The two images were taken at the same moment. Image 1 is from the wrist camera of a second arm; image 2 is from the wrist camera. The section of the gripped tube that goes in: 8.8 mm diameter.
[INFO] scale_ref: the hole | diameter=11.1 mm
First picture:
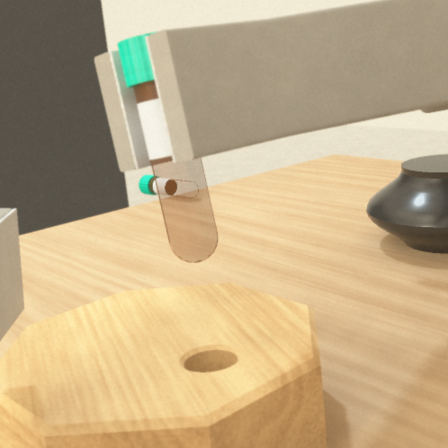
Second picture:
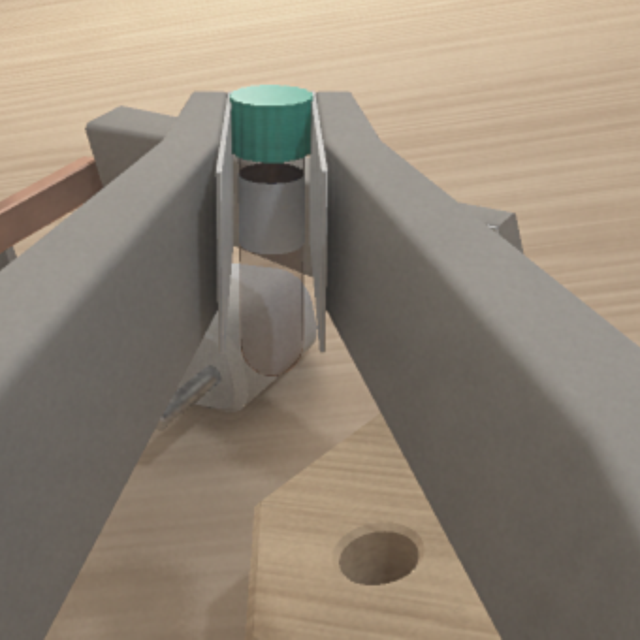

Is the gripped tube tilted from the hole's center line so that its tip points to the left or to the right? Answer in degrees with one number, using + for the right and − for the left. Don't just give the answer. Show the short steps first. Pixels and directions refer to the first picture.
Tip at (198, 261)
10 mm back along its center line: (186, 206)
If it were straight, that would be at (192, 207)
The difference has a component of 6.0 px to the left
At about 5.74 px/mm, that's 6.0 / 5.74 = 1.0 mm
Its rear end leans asin(1.0 / 10) = 6° that way, so its tip points to the right
Final answer: 6

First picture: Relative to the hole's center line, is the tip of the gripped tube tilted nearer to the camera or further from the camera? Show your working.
If it were straight, the gripped tube would be seen about 72° from end-on
It's seen about 80° from end-on
Its rear end leans 80 - 72 = 8° further from the camera, so its tip points nearer to the camera
Final answer: nearer

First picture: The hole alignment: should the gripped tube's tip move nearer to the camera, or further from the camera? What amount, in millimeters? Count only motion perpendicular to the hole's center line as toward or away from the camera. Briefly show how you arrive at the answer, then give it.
The first picture: tip at (198, 261), hole at (210, 357)
The second picture: tip at (271, 371), hole at (377, 552)
Let g be the gap along the axis, d the offset away from the first picture's camera, and s the offset to the right in the first picture
s ≈ -0.1 mm
In the first picture it looks 16.9 mm out along the axis: 0.91 g + 0.42 d = 16.9
In the second picture it looks -10.1 mm across the axis (right is positive): 0.77 d - 0.64 s = -10.1
Solving: g = 24.7 mm, d = -13.2 mm
Final answer: 13.2 mm further
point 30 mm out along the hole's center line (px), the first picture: (194, 215)
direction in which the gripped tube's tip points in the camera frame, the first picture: [0.21, 0.97, 0.11]
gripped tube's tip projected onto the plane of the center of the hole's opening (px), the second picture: (301, 525)
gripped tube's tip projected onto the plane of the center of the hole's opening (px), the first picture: (213, 388)

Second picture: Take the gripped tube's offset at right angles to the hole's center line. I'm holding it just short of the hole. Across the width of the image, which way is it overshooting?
To the left.

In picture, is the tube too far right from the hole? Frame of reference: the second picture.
No
